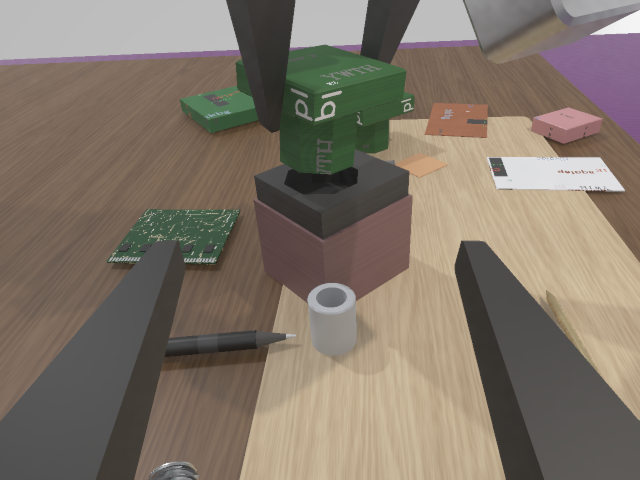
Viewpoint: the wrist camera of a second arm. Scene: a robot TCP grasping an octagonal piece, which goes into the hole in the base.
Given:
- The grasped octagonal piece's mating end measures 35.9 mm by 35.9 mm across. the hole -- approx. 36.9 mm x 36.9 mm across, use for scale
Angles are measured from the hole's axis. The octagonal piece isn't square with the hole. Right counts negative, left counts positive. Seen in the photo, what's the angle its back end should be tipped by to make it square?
5°
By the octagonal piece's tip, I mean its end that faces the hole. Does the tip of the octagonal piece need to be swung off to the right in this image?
Yes.
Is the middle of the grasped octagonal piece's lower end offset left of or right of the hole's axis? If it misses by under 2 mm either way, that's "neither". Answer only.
neither
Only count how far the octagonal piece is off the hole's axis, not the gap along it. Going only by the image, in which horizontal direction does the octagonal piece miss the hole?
Leftward
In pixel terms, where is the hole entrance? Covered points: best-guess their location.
(321, 176)
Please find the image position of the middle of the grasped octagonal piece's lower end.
(317, 157)
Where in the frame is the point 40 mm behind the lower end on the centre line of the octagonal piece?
(320, 76)
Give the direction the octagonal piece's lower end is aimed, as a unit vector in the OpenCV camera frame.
[-0.03, 0.82, 0.57]
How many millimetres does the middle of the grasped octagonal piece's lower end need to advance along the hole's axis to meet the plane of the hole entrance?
11.0 mm
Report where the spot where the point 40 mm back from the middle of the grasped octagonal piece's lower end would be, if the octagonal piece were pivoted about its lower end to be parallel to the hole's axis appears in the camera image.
(312, 75)
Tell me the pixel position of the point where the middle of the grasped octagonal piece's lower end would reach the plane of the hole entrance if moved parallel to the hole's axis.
(319, 176)
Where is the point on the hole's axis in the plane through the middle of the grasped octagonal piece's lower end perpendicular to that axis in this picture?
(320, 156)
